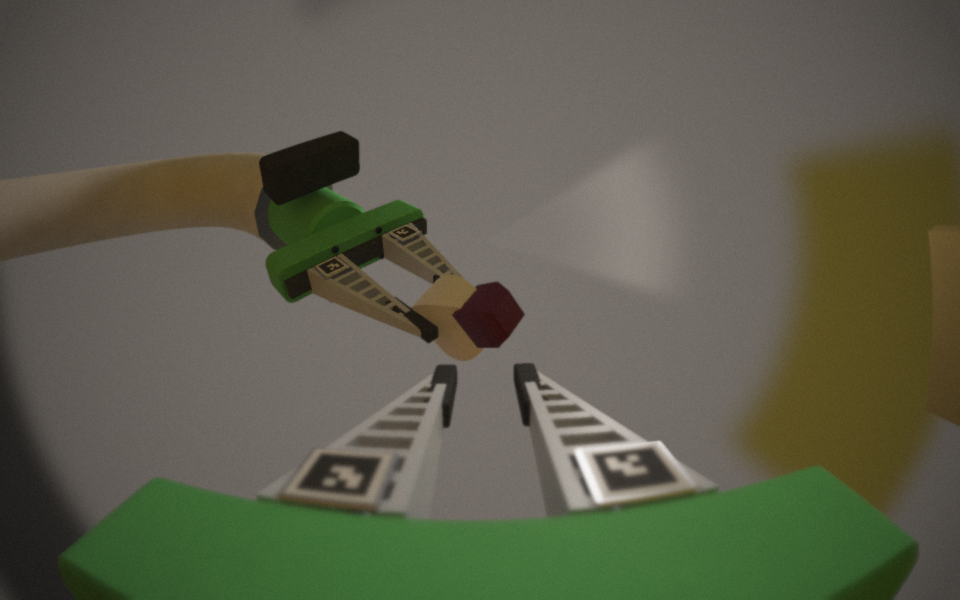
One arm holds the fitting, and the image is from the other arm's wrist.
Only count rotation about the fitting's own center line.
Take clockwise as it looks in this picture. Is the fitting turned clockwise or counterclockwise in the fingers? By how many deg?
15° counterclockwise

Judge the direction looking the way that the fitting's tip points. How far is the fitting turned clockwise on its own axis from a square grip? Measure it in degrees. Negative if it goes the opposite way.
+15

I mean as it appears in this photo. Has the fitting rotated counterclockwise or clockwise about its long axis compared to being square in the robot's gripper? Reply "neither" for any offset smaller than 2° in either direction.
Counterclockwise

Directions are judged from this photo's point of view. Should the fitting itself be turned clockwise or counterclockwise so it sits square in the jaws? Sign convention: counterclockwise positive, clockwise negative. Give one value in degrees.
-15
